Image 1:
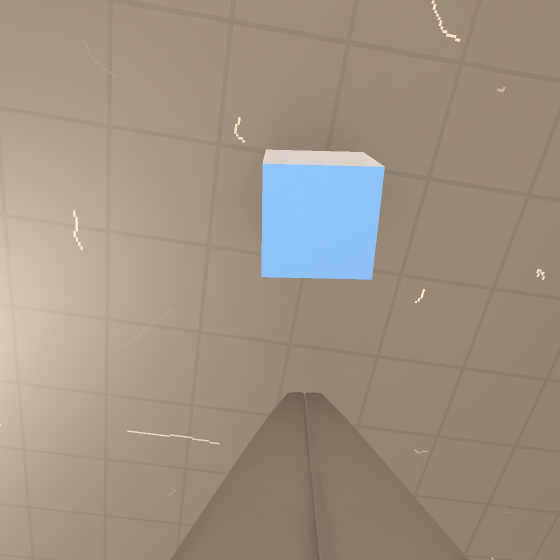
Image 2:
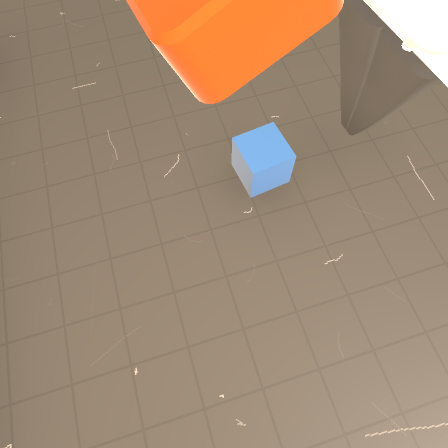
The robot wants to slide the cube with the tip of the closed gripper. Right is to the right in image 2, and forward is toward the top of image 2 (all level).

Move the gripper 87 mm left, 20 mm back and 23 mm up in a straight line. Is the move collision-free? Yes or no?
No
